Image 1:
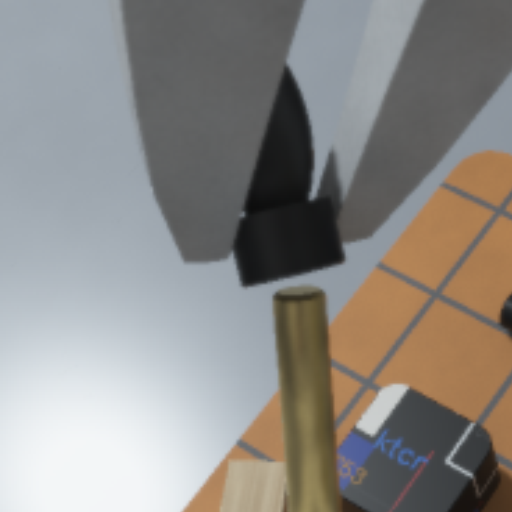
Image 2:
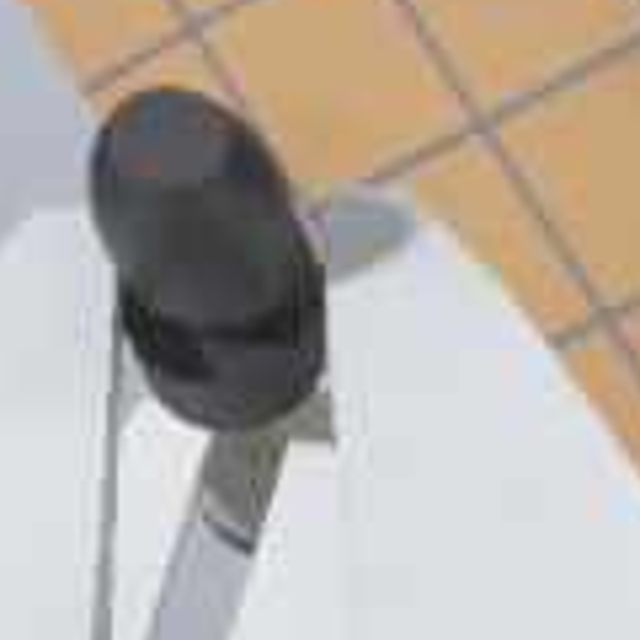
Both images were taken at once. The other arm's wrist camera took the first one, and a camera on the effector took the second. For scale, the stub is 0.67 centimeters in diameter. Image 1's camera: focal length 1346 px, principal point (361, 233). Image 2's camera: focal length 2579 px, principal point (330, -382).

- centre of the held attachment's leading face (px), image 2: (236, 338)
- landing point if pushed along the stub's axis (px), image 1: (295, 295)
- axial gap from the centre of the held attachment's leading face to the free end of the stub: 2 mm
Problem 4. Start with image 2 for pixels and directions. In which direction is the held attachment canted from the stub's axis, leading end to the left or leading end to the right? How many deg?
6.7 deg right
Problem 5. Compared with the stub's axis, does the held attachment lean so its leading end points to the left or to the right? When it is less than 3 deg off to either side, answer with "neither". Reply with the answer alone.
right
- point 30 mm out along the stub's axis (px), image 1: (280, 43)
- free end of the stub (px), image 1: (298, 290)
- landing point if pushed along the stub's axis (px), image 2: (237, 345)
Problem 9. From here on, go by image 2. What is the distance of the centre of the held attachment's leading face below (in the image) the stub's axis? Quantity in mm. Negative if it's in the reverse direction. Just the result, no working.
3
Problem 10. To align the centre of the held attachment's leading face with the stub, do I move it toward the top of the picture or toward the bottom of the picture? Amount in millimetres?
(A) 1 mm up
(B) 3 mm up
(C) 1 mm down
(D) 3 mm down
B
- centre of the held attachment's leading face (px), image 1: (294, 275)
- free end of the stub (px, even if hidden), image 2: (255, 306)
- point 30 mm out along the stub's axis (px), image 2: (244, 190)
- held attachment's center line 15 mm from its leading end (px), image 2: (202, 237)
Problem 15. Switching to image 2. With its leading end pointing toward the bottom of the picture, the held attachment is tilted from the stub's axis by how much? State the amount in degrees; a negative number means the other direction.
11.7
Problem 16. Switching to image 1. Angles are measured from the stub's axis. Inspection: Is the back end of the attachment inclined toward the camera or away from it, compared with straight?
The back end is inclined 9.5° away from the camera.
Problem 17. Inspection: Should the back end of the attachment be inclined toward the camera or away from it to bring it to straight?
The back end should be inclined 9.5° toward the camera.
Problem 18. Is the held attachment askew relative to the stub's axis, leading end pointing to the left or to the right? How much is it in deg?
9.6 deg right
